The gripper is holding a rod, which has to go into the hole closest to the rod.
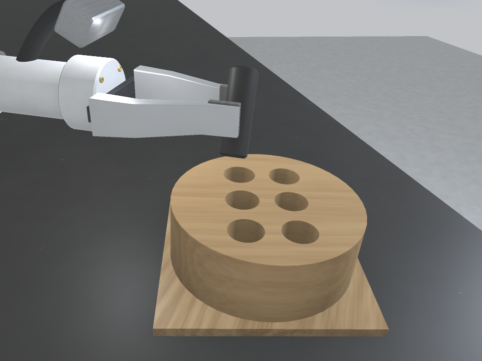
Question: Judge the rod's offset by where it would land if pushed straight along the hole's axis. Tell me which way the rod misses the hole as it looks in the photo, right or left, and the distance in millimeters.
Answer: Left, 7 millimeters
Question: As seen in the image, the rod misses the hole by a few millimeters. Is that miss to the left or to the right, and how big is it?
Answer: To the left, 7 mm
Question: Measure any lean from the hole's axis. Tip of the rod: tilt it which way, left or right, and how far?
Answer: 3° to the right
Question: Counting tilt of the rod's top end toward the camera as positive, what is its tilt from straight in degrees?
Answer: -29°
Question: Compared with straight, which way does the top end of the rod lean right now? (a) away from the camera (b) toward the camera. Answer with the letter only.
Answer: a
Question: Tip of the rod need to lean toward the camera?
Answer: No
